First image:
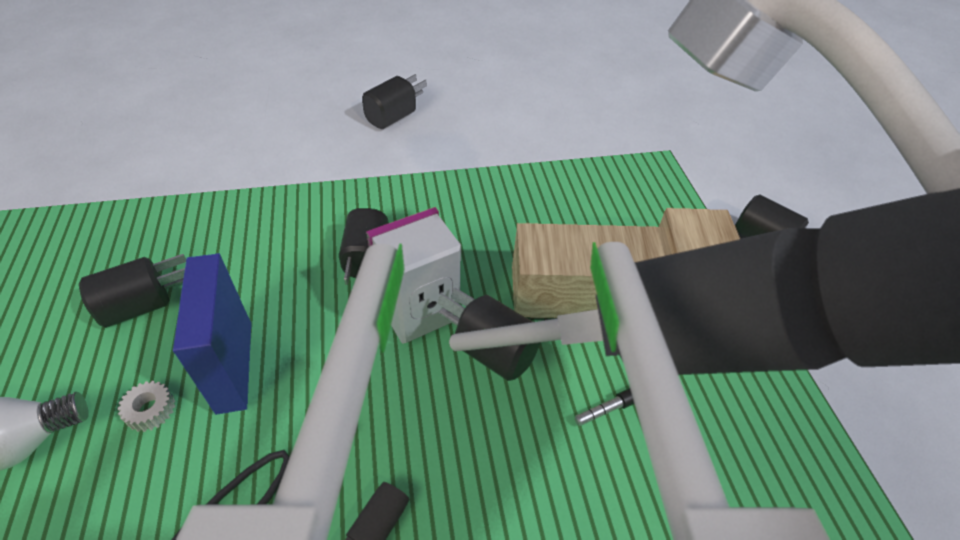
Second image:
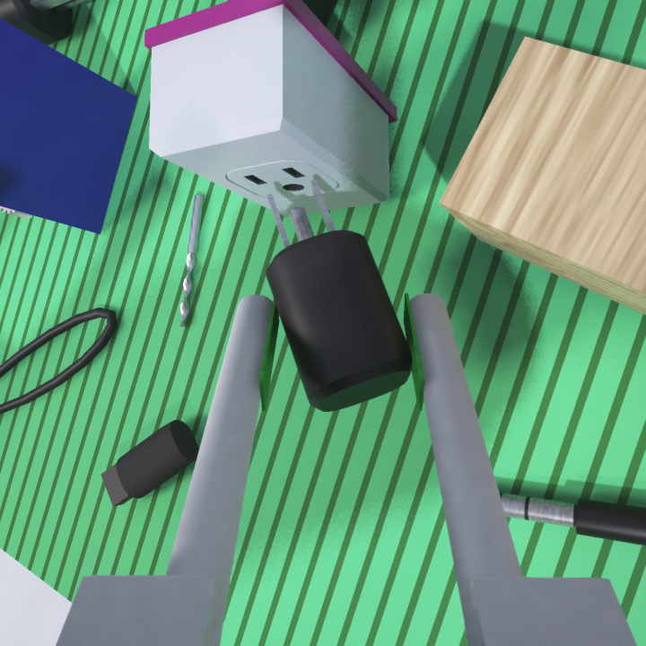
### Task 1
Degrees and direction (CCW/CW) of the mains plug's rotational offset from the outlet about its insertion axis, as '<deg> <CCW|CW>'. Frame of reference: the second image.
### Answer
25 CW
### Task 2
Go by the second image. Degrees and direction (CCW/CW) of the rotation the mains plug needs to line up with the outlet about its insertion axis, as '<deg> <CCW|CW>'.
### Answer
25 CCW
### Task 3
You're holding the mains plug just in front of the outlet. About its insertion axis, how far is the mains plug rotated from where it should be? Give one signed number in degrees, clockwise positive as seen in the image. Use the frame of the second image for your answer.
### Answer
+25°
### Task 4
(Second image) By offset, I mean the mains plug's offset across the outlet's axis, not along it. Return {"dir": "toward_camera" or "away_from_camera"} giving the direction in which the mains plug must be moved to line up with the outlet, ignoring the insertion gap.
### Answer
{"dir": "away_from_camera"}
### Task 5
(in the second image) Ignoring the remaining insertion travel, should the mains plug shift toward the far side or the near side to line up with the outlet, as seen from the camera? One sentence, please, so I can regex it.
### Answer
It should shift toward the far side.
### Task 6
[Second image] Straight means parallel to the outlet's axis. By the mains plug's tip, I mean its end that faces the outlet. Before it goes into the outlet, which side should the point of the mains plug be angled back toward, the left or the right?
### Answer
It should be angled back toward the right.
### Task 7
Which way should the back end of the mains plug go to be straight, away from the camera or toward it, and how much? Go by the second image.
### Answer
Away from the camera, 13 degrees.
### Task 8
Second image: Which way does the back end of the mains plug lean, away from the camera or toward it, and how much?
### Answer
Toward the camera, 13 degrees.
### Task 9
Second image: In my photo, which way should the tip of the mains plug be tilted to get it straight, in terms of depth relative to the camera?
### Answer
Toward the camera
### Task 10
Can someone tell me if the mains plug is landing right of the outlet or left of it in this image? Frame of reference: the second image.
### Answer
It's landing right of it.
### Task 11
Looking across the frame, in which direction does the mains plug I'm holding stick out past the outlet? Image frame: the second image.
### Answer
To the right.
